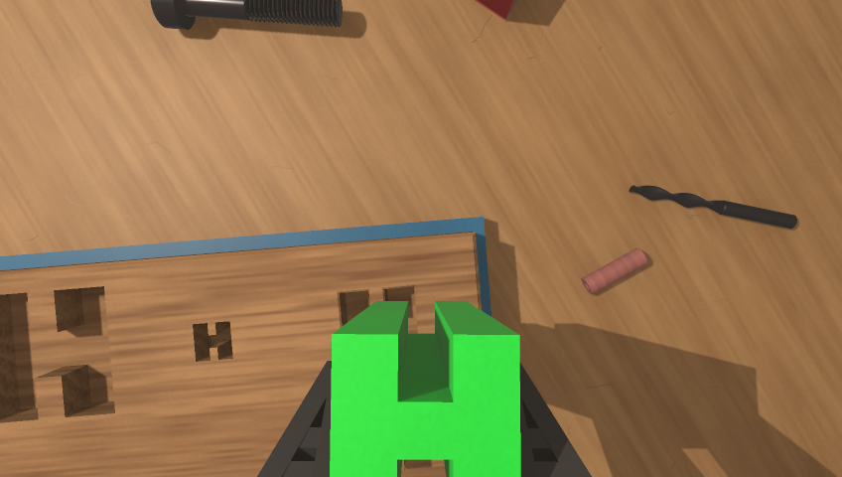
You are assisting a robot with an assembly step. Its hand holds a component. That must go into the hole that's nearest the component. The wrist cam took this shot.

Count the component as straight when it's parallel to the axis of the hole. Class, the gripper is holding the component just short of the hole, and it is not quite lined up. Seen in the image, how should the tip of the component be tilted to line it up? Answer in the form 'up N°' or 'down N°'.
up 5°
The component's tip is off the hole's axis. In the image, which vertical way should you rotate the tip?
Up
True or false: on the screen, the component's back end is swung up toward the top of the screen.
True
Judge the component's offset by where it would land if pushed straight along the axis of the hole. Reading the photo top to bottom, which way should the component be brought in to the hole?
Toward the bottom
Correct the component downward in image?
Yes
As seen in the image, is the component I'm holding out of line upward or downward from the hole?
upward
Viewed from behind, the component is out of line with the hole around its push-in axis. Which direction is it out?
Clockwise
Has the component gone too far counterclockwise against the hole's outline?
No
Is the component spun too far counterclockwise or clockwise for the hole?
Clockwise
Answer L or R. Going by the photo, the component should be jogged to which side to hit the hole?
L
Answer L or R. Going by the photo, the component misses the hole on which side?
R
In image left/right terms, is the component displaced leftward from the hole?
No
